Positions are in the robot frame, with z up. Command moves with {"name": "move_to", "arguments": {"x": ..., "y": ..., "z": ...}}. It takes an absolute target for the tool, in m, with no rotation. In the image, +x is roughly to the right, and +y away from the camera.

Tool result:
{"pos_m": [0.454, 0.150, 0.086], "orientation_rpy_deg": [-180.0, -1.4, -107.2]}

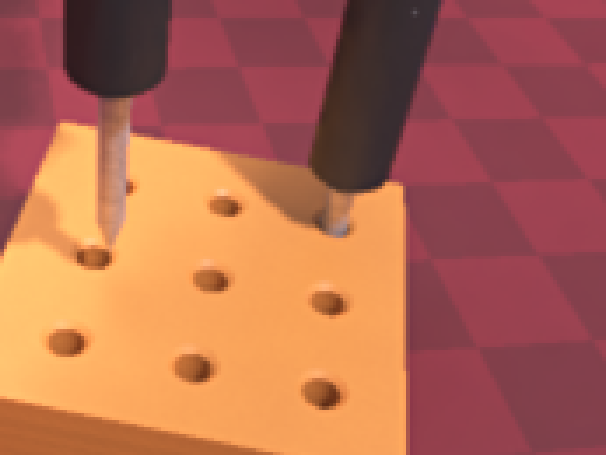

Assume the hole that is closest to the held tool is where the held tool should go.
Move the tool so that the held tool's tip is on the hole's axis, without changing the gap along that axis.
{"name": "move_to", "arguments": {"x": 0.451, "y": 0.154, "z": 0.086}}
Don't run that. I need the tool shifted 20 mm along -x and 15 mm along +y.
{"name": "move_to", "arguments": {"x": 0.434, "y": 0.165, "z": 0.086}}
